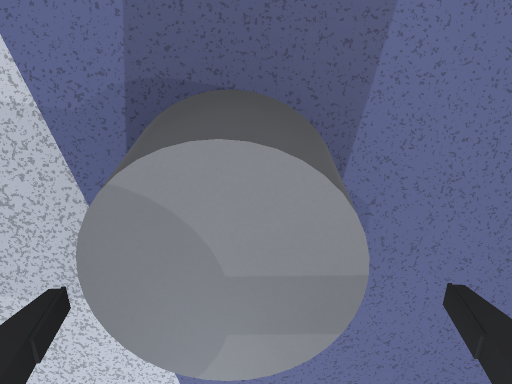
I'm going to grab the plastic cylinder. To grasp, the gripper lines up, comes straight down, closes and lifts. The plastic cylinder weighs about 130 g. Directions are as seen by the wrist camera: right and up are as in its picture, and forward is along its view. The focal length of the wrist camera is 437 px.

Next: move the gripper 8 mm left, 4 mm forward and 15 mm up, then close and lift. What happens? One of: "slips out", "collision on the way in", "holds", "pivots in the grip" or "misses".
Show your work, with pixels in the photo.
Open fingertips: [46, 236] and [407, 233]
Their height above the table: 24 mm
Way in: clear.
The fingers overlap it by 18 mm from their tips.
Width at the pads: 64 mm
Once gripped, the pads press on it head-on.
Weight: about 130 g
Center of mass: [228, 228], 2 mm horizontally from the middle of where it's gripped
The pads can hold that.
Answer: holds
